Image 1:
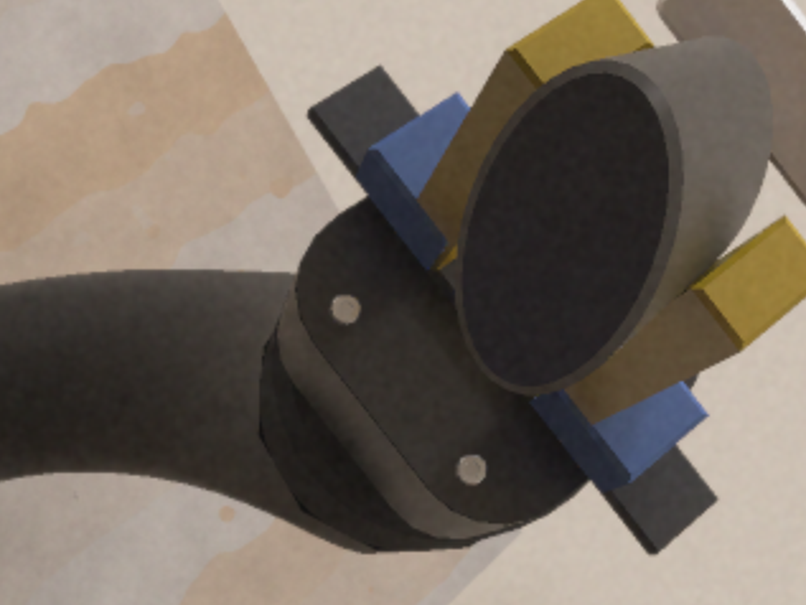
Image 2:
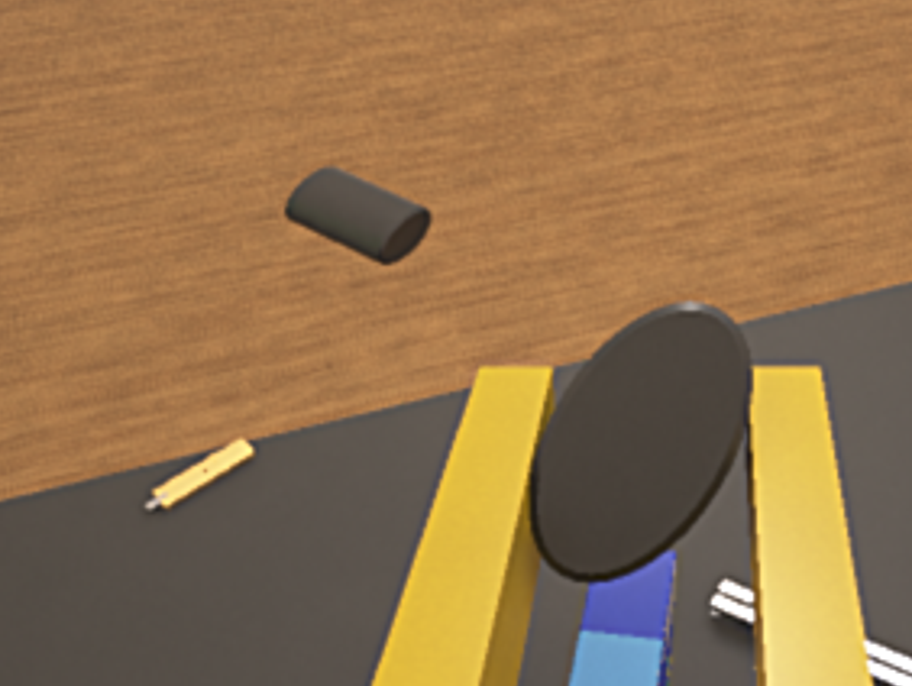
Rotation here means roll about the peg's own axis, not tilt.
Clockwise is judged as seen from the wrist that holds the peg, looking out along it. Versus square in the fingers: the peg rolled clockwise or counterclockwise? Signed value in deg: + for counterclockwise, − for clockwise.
-31
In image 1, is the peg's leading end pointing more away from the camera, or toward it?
Toward
